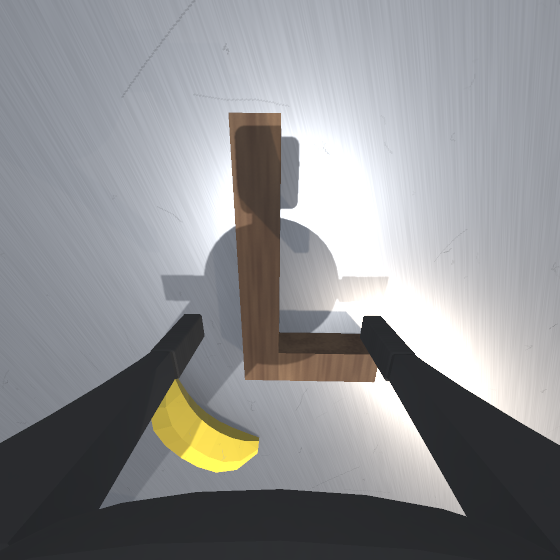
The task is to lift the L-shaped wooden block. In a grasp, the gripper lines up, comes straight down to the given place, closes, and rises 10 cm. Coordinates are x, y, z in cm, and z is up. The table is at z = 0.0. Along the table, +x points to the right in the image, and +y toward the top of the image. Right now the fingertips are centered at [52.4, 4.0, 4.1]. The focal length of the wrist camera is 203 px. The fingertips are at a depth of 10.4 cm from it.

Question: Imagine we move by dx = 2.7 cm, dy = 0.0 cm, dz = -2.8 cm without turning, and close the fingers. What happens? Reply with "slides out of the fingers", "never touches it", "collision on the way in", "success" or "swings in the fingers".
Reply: collision on the way in
